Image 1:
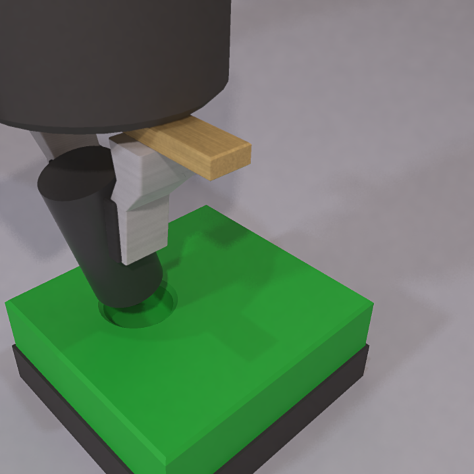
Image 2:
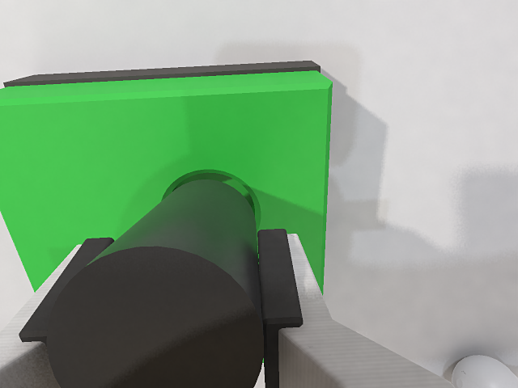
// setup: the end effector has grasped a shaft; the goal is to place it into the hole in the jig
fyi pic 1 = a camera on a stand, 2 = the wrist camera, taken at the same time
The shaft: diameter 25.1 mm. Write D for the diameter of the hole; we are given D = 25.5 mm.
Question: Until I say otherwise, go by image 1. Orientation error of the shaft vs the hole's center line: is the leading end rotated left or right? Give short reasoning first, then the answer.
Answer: Leading end at (128, 279)
30 mm back along its center line: (100, 218)
If it were straight, that would be at (120, 207)
The difference has a component of 21.5 px left
At about 3.19 px/mm, that's 21.5 / 3.19 = 6.7 mm
Its rear end leans asin(6.7 / 30) = 13° that way, so its leading end points right
Final answer: right
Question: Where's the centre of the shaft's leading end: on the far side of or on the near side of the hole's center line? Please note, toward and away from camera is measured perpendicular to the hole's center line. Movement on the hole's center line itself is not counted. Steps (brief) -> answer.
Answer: Image 1: leading end at (128, 279), hole at (138, 300)
Image 2: leading end at (206, 228), hole at (210, 215)
Let g be the gap along the axis, d the offset away from image 1's camera, and s the offset to the right in image 1
s ≈ -2.7 mm
In image 1 it looks 7.9 mm out along the axis: 0.76 g + 0.65 d + 0.01 s = 7.9
In image 2 it looks -0.4 mm across the axis (right is positive): 0.95 d - 0.31 s = -0.4
Solving: g = 11.5 mm, d = -1.3 mm
Final answer: near side
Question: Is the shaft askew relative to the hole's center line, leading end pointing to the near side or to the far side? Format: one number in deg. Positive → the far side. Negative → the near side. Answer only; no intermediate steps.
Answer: 8
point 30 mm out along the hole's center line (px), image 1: (131, 233)
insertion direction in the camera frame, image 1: [-0.02, 0.82, 0.58]
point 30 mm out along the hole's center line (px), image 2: (198, 286)
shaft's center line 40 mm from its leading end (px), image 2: (173, 308)
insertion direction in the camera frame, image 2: [-0.03, -0.44, 0.90]
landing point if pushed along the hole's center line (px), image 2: (210, 206)
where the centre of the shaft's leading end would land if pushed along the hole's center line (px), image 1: (131, 304)
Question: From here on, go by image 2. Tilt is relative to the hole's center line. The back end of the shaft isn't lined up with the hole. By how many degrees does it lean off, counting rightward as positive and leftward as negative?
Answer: -4°
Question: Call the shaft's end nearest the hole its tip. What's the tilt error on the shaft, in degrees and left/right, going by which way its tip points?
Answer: 4° right
